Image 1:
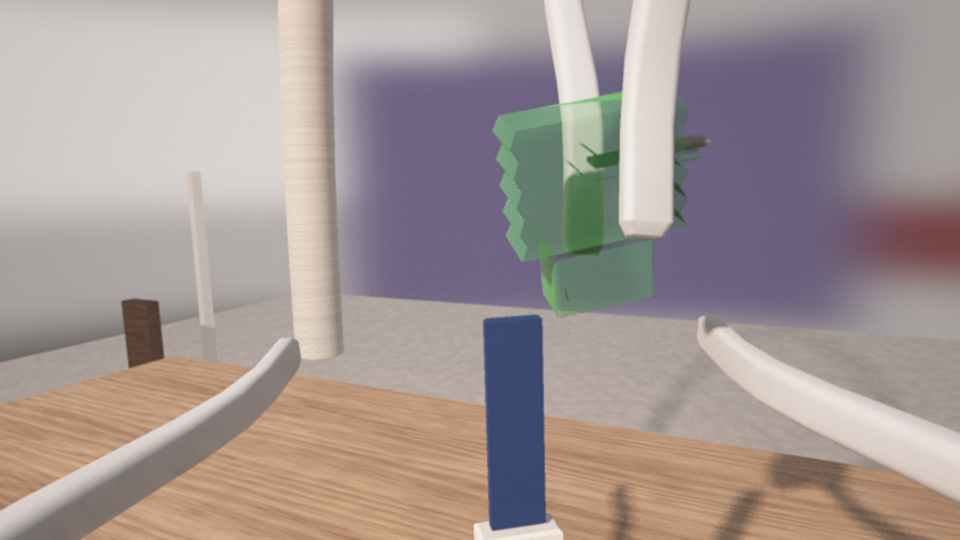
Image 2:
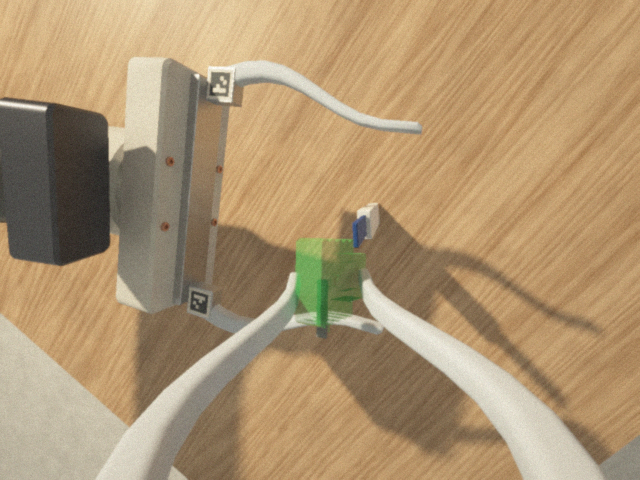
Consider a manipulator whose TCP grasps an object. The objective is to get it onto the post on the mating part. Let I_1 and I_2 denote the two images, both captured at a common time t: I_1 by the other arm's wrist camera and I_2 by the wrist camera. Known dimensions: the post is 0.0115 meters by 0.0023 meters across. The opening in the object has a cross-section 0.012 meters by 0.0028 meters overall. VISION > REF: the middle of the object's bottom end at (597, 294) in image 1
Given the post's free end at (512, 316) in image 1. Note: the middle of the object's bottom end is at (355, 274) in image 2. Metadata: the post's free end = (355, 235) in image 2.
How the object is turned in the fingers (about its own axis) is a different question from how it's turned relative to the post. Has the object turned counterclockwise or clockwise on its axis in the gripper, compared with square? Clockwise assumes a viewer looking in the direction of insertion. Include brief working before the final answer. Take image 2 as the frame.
Across its leading end, its midline runs from (354, 296) to (355, 253)
Square in the fingers, that would run from (356, 296) to (353, 253)
So it's rolled about 5° clockwise
Answer: clockwise
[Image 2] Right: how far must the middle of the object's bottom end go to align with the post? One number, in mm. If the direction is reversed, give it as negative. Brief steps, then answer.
Leading end at (355, 274), post at (355, 235)
Gap along the axis ≈ 3.3 mm
Pushed straight on, it lands at (356, 272)
Its miss has a component of 1.4 px right
Scale that way ≈ 2.19 px/mm
Offset = 1.4 / 2.19 = 0.6 mm
Answer: -0.6
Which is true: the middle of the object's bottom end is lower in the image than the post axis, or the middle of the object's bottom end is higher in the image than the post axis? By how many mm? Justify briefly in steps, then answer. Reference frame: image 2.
Leading end at (355, 274), post at (355, 235)
Gap along the axis ≈ 3.3 mm
Pushed straight on, it lands at (356, 272)
Its miss has a component of 37.2 px down in the image
Scale that way ≈ 2.14 px/mm
Offset = 37.2 / 2.14 = 17.4 mm
Answer: 17.4 mm lower
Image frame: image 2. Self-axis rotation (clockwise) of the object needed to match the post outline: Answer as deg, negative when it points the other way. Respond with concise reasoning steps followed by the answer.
Across its leading end, its midline runs from (354, 296) to (355, 253)
Matched to the post, that would run from (355, 296) to (355, 253)
So it's rolled about 1° clockwise
Answer: -1
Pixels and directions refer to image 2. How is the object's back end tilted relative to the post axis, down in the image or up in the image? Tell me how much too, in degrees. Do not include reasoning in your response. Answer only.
9° up
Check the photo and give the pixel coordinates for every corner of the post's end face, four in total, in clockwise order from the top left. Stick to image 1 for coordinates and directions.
(486, 318), (537, 314), (538, 315), (487, 319)
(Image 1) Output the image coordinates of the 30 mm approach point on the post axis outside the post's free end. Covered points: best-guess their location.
(508, 161)
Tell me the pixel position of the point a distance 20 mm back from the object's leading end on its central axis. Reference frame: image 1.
(592, 202)
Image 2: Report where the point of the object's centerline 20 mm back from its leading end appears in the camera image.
(332, 278)
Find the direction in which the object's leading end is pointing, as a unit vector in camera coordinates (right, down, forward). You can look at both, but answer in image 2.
[0.54, 0.02, 0.84]
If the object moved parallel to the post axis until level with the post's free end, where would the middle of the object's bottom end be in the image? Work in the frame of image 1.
(597, 311)
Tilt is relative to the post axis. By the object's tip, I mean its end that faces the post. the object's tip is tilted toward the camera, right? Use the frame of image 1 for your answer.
no
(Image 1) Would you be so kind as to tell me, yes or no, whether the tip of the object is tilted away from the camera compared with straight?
Yes
